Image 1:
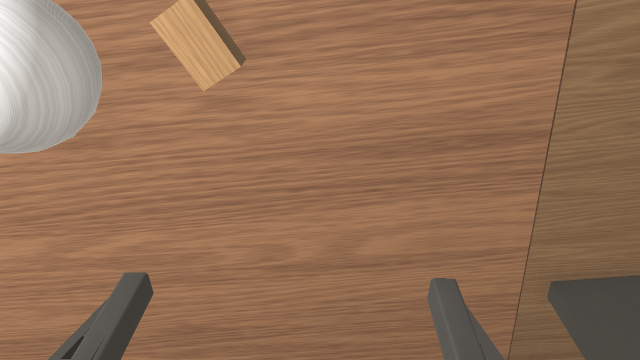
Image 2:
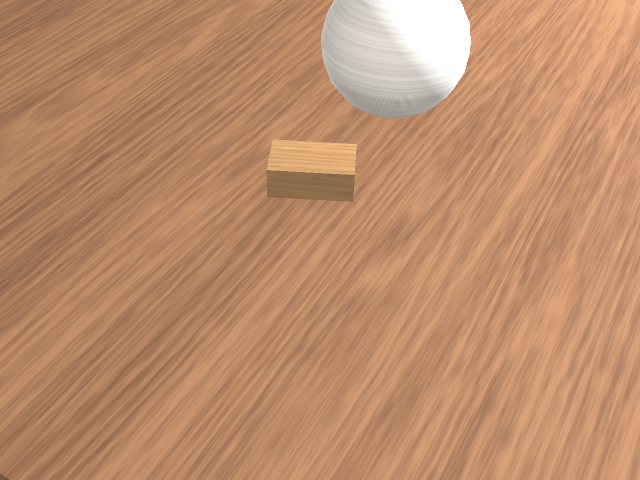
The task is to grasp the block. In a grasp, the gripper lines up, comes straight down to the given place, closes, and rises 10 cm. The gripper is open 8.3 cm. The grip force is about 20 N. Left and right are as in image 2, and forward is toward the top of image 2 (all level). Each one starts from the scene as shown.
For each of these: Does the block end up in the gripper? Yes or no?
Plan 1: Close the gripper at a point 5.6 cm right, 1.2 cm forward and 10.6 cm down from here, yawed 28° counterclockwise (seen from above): Yes
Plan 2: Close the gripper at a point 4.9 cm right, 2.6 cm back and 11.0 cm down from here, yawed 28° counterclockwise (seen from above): No
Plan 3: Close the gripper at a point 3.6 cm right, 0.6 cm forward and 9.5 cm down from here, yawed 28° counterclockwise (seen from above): No
